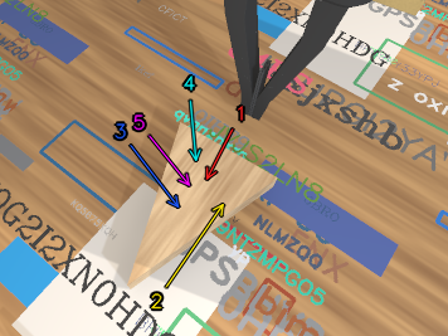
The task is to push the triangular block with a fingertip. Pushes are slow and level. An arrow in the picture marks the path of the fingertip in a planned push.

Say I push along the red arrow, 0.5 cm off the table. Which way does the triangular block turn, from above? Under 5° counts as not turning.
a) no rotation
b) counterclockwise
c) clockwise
a

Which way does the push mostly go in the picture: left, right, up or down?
down

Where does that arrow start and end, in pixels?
From [232, 129] to [207, 178]
